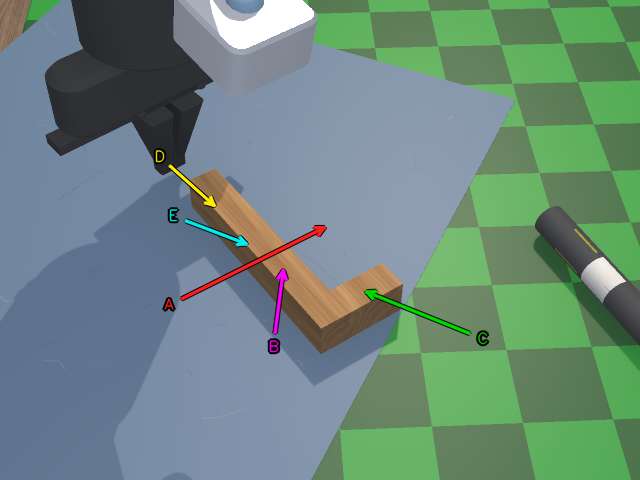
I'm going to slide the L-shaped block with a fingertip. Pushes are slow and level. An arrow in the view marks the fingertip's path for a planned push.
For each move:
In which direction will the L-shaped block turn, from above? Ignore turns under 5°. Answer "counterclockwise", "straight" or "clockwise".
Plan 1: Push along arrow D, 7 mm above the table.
straight
